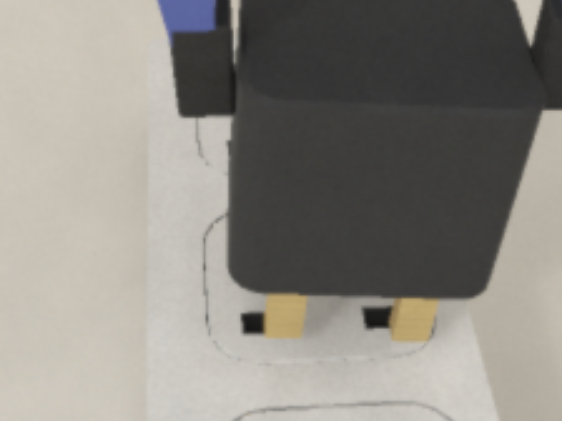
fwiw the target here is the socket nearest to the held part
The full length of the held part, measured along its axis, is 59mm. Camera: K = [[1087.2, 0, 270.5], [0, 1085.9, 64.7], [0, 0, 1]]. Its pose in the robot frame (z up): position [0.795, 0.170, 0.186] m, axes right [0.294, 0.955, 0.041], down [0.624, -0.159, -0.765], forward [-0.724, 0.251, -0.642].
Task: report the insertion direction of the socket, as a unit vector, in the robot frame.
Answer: [0.00, 0.00, -1.00]
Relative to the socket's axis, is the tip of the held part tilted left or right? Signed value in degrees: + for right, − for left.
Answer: -2
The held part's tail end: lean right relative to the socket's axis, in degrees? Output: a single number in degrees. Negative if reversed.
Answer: +2
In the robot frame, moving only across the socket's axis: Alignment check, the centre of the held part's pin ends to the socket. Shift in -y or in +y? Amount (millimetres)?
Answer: 3 mm -y
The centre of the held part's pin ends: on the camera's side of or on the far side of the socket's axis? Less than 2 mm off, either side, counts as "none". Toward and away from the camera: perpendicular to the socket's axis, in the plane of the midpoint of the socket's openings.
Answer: Camera's side
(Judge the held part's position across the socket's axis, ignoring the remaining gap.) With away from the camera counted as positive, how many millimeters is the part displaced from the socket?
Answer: -4 mm
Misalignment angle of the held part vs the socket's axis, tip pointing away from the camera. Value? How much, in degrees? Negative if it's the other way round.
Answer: -1
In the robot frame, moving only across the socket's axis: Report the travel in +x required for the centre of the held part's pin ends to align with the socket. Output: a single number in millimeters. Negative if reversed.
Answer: -6
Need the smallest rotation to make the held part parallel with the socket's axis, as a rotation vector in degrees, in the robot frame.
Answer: [2, 0, 0]
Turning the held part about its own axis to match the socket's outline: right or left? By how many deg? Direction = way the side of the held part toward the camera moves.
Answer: 4° right
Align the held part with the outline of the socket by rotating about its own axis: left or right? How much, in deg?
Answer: 4° right
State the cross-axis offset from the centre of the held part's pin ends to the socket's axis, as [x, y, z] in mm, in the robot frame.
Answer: [-5.7, -2.7, 0.0]
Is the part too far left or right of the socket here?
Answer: right
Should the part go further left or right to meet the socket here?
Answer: left
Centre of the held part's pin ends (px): (341, 288)
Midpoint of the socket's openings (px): (316, 278)
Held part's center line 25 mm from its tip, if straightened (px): (354, 193)
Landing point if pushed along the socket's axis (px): (340, 299)
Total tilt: 2°
